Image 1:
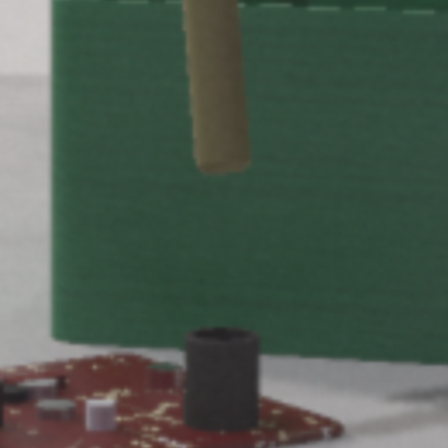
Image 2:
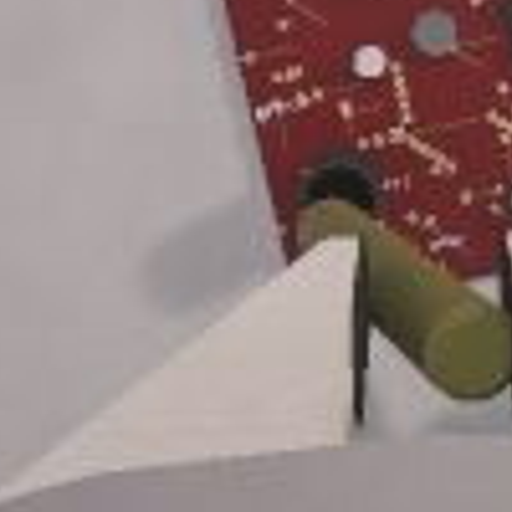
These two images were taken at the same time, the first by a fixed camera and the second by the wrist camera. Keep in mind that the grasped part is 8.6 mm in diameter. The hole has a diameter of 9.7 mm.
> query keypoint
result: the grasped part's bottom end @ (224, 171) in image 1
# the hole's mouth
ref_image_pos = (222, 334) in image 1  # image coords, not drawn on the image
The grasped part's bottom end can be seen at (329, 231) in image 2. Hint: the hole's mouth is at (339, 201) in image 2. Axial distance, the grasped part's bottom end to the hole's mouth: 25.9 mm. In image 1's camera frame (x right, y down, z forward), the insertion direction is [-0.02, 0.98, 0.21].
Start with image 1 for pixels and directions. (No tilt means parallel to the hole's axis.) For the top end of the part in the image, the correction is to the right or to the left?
right

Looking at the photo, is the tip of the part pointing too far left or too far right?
It's pointing too far right.

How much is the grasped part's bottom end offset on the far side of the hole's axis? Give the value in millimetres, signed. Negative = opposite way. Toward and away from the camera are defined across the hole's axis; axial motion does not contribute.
+0.1

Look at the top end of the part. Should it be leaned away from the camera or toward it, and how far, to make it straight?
Toward the camera, 13 degrees

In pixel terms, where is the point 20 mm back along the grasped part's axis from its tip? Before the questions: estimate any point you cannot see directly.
(213, 44)

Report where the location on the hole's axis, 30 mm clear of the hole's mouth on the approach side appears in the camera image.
(224, 145)

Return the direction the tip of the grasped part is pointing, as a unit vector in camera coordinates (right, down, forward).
[0.08, 1.00, -0.02]

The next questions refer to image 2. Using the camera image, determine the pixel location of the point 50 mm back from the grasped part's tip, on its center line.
(432, 318)

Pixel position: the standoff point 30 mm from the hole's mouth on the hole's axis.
(326, 236)

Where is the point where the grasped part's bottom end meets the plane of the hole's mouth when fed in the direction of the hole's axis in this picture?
(340, 201)

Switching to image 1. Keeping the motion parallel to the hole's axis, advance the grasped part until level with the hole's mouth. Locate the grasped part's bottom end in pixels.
(222, 334)
